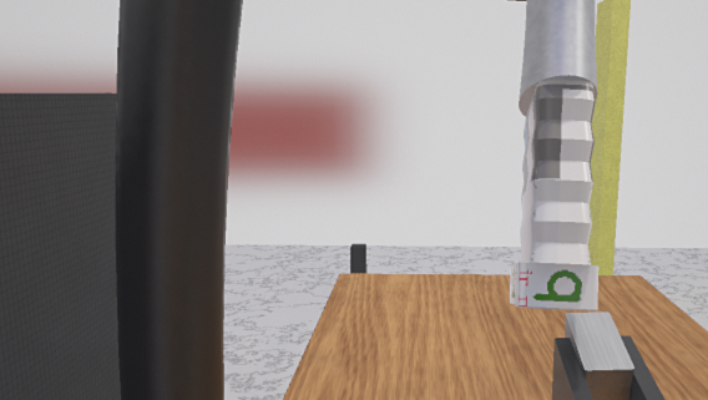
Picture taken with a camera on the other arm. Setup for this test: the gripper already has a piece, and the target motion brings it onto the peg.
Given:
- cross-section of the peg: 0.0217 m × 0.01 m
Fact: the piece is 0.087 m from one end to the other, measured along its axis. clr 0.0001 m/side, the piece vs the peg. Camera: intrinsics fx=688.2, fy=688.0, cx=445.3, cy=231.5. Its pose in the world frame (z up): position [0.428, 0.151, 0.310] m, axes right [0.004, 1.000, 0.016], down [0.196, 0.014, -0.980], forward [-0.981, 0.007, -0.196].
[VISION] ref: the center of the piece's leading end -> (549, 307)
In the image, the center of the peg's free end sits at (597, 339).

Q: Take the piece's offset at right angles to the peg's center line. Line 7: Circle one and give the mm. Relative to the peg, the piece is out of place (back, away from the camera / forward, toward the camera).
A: Forward, toward the camera, 3 mm
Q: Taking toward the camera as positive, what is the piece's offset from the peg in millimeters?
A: 3 mm
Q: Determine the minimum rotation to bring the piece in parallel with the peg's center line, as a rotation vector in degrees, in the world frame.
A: [4, 29, 0]
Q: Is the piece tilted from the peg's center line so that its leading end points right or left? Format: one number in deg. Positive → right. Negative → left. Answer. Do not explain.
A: 2.2
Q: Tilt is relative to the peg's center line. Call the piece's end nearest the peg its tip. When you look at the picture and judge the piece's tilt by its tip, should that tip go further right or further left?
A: The tip should go further left.
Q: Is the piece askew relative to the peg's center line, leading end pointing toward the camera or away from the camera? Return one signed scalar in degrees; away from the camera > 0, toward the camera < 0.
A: -29.2
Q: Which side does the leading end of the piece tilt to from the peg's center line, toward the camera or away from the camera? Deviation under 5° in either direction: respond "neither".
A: toward
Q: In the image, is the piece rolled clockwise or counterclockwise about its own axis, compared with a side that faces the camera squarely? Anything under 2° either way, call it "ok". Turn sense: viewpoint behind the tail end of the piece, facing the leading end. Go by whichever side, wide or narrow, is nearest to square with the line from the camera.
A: counterclockwise
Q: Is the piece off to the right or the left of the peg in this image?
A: The left
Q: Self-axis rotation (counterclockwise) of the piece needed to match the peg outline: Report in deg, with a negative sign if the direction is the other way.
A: 3.7
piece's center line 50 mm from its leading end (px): (557, 70)
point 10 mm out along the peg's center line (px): (601, 298)
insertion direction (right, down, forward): [0.02, 0.91, 0.42]
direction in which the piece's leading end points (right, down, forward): [-0.04, 1.00, -0.07]
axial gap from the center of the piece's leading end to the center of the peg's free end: 9 mm
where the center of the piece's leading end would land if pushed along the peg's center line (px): (547, 342)
